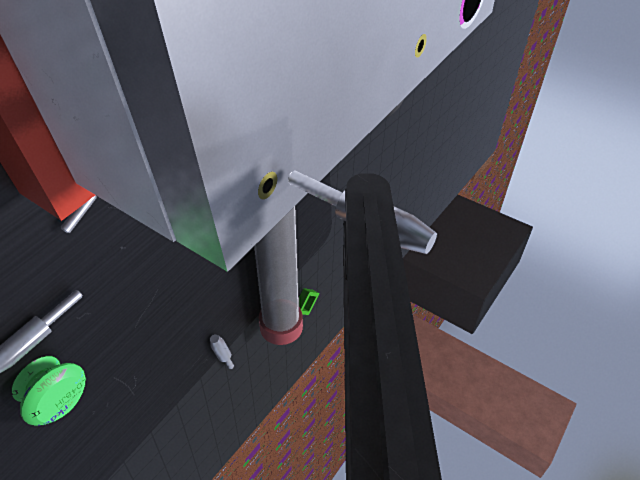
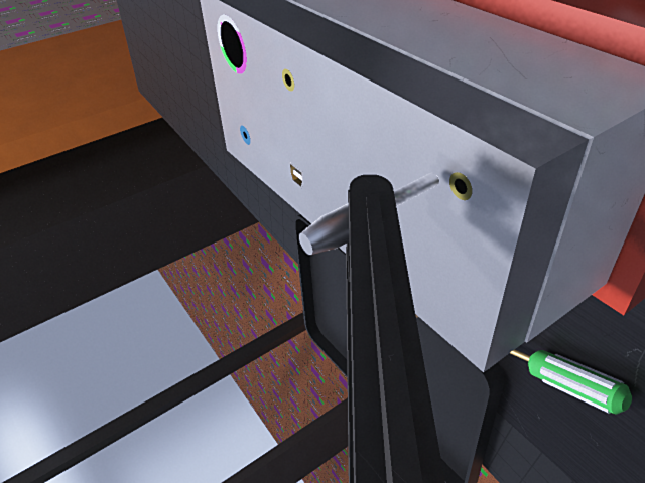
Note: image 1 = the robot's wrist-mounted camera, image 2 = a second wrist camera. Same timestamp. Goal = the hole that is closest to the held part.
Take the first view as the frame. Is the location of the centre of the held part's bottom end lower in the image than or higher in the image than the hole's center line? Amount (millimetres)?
Higher, 5.0 mm
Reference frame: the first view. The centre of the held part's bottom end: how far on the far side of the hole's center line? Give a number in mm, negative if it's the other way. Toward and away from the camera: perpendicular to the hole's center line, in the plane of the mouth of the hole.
4.3
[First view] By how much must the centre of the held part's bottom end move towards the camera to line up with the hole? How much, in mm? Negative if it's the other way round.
4.3
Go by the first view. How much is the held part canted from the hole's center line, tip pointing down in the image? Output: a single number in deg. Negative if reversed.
0
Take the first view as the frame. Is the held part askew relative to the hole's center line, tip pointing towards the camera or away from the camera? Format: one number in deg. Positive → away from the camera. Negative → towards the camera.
0
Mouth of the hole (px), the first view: (267, 185)
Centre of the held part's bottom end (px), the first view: (291, 176)
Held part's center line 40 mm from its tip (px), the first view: (418, 237)
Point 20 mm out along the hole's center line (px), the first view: (327, 215)
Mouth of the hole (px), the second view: (460, 186)
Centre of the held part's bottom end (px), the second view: (435, 178)
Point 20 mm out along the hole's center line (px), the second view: (405, 215)
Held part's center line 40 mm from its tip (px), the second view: (317, 238)
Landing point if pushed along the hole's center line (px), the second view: (443, 174)
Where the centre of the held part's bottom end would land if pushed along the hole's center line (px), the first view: (282, 172)
